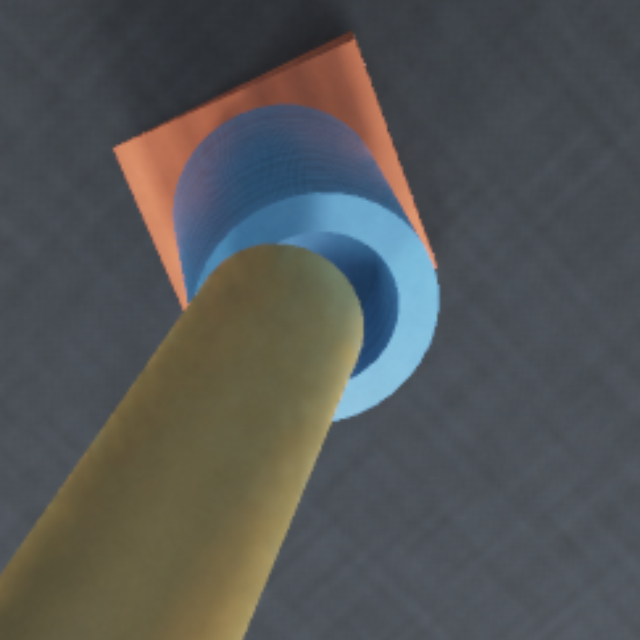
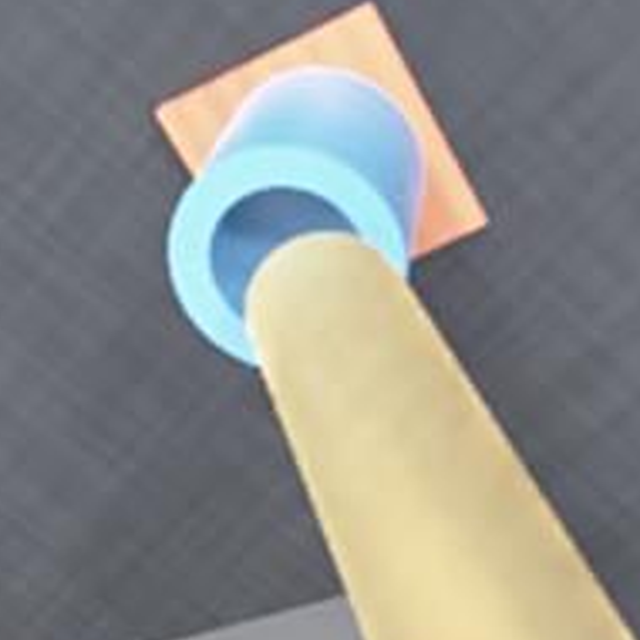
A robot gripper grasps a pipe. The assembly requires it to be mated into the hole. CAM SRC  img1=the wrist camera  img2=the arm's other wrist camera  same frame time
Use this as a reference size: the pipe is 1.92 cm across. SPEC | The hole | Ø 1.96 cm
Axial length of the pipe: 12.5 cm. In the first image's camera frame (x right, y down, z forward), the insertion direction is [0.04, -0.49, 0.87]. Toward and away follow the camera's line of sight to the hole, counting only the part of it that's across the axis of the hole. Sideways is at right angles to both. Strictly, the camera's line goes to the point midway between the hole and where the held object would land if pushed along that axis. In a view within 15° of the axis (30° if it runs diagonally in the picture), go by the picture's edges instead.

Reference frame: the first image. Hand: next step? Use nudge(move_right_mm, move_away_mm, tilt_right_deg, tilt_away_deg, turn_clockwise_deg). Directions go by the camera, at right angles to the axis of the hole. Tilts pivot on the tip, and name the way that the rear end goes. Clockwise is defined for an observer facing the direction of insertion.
nudge(4.6, 4.2, 15, 7, 0)
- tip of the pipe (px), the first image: (276, 326)
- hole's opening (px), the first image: (314, 312)
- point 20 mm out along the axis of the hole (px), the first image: (338, 377)
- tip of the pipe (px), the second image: (327, 310)
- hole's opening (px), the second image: (288, 263)
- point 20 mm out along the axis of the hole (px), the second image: (265, 323)
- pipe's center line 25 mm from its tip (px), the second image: (369, 394)
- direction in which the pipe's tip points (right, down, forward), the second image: [-0.32, -0.48, 0.81]
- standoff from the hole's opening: 10.6 mm
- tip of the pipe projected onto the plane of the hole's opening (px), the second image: (337, 279)
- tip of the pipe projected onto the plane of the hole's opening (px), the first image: (266, 294)
